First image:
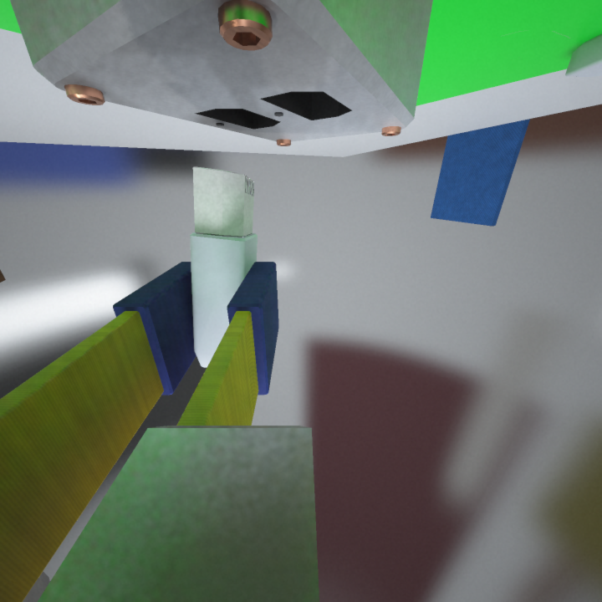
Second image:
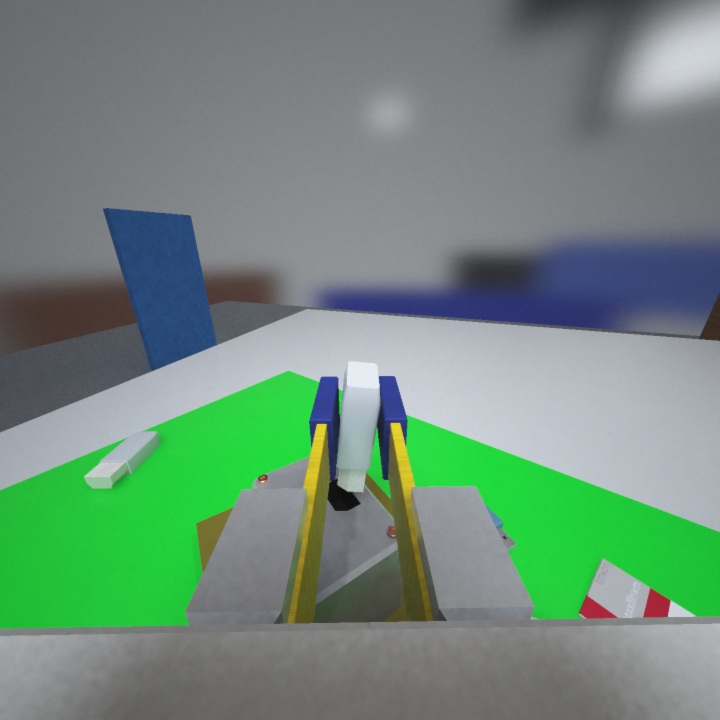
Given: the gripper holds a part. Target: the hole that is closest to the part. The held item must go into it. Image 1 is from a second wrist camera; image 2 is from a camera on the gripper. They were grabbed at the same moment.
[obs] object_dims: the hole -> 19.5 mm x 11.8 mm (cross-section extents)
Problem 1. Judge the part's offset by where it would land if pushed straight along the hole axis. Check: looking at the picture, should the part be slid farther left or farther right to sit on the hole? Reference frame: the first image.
Farther right

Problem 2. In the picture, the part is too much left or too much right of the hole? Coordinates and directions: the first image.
Too much left

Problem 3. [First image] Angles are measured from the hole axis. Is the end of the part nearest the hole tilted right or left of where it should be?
right

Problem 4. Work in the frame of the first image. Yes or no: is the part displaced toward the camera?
No

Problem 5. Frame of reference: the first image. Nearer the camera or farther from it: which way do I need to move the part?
Nearer the camera.

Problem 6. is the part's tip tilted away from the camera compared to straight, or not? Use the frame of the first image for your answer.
yes
